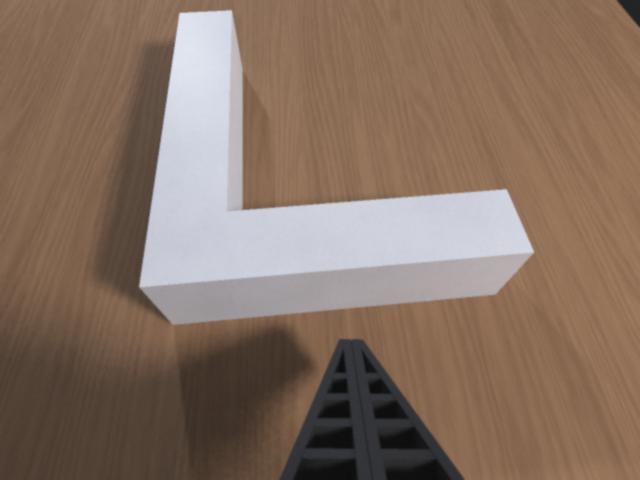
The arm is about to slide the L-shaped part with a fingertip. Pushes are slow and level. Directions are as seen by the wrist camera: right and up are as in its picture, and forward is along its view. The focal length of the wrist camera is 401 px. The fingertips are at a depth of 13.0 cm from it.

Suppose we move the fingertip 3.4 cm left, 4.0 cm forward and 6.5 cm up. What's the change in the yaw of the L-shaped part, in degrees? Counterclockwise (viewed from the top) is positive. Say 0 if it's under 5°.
0
